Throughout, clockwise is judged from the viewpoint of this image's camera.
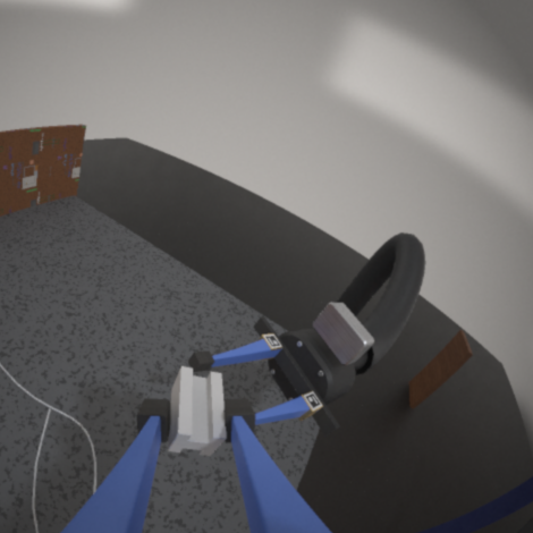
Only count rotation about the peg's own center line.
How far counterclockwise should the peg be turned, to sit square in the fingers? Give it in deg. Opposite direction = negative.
16.3
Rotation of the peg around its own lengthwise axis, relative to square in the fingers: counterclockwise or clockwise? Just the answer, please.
Clockwise
